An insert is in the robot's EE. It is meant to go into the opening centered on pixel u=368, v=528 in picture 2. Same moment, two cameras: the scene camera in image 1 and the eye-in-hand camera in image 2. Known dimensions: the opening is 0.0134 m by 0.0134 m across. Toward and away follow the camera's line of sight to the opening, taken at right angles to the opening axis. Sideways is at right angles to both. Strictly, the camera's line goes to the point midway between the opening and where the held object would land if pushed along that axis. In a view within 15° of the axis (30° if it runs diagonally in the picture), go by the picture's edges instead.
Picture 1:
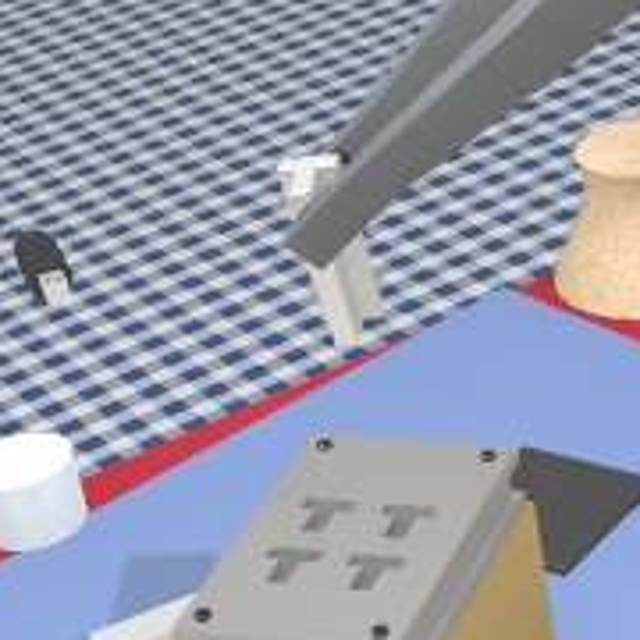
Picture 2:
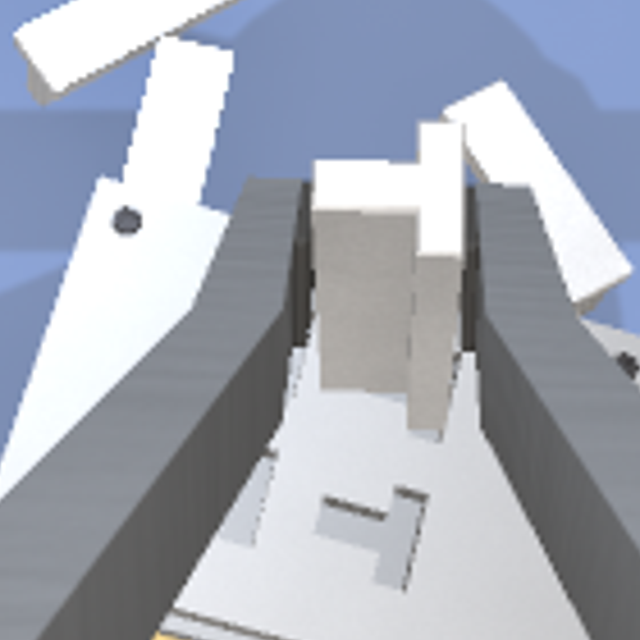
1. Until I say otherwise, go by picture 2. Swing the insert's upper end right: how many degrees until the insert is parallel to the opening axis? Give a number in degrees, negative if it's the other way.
10

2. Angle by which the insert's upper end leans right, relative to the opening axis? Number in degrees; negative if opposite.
-10

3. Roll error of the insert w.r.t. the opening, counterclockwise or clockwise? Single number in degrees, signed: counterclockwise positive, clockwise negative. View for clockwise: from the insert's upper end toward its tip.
12

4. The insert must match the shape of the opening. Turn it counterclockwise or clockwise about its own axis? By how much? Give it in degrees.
Clockwise, 12°

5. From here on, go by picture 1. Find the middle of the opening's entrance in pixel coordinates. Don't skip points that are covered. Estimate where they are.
(402, 521)

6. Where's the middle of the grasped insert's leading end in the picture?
(351, 328)

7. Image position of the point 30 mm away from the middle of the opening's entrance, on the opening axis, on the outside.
(381, 411)

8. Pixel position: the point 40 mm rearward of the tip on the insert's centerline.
(306, 179)

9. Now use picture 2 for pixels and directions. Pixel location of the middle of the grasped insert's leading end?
(384, 372)

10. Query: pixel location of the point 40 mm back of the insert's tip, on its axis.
(388, 192)

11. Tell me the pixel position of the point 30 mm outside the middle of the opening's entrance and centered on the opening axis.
(411, 461)

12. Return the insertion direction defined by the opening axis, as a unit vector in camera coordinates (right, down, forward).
[-0.19, 0.42, 0.89]

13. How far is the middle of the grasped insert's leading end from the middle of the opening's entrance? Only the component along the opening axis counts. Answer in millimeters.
56 mm

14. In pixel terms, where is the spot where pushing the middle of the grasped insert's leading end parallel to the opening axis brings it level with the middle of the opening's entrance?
(307, 517)

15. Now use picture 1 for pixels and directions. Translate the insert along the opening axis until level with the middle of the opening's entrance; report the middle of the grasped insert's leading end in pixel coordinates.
(393, 541)

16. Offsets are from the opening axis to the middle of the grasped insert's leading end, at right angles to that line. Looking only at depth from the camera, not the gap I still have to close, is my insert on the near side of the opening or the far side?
It's on the near side.

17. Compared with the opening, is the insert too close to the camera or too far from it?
Too close
